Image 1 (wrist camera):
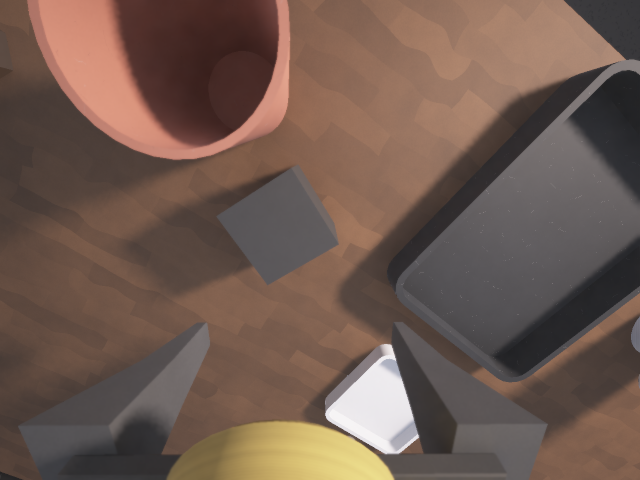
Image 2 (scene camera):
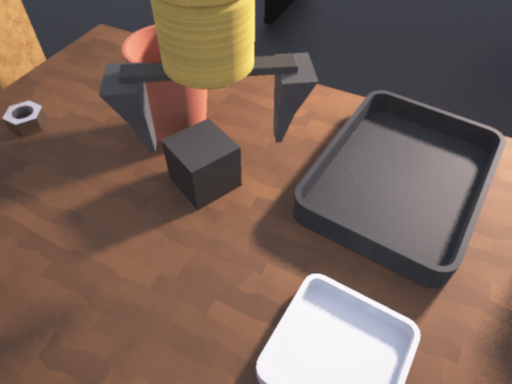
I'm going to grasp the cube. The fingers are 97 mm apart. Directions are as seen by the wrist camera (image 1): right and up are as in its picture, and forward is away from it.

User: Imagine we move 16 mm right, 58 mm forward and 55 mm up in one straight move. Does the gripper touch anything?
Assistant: Yes

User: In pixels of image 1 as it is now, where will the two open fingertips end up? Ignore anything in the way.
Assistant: [262, 232] and [393, 232]

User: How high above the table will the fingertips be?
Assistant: 25 mm
